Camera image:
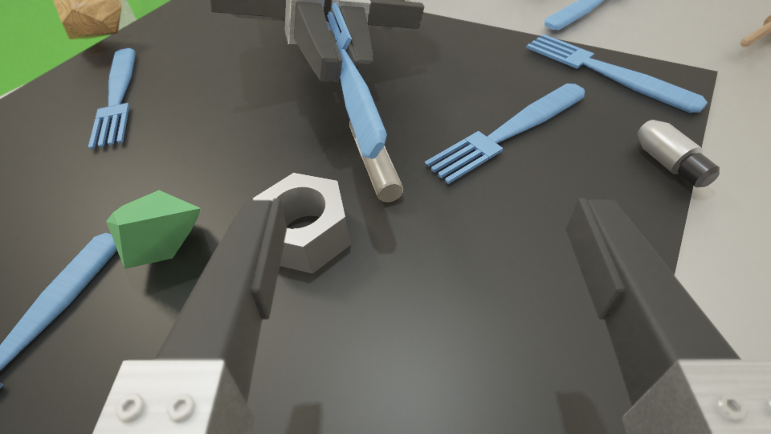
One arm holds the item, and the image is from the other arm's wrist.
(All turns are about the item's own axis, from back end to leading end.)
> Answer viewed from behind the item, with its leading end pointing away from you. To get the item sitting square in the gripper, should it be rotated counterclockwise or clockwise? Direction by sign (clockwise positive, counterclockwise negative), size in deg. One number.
20

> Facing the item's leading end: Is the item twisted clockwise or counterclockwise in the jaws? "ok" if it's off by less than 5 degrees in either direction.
clockwise
